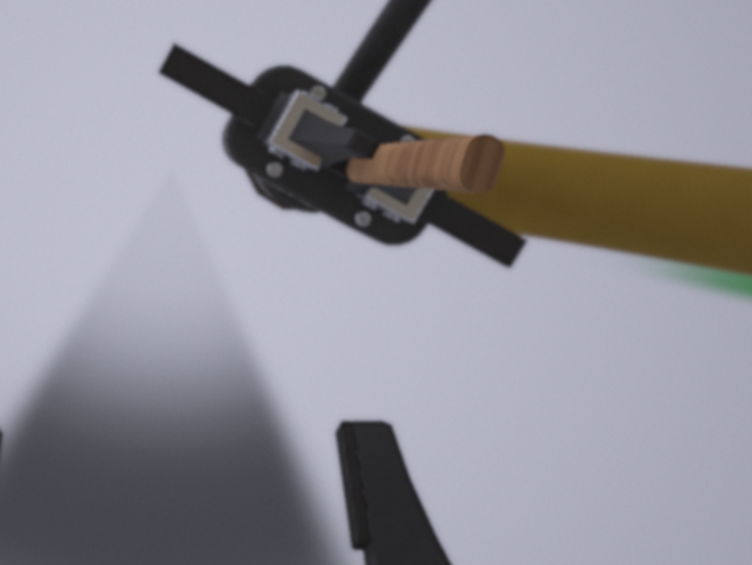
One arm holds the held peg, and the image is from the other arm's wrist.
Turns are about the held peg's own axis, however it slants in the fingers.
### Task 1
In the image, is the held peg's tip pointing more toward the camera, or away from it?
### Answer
Toward
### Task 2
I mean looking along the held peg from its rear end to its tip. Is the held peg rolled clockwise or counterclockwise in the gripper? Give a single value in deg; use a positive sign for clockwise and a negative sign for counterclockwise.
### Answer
14
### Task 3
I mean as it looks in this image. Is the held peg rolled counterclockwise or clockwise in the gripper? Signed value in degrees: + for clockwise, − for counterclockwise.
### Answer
-14
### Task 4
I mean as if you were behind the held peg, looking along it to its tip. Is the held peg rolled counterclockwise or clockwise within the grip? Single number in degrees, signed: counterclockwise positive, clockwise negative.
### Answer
-14
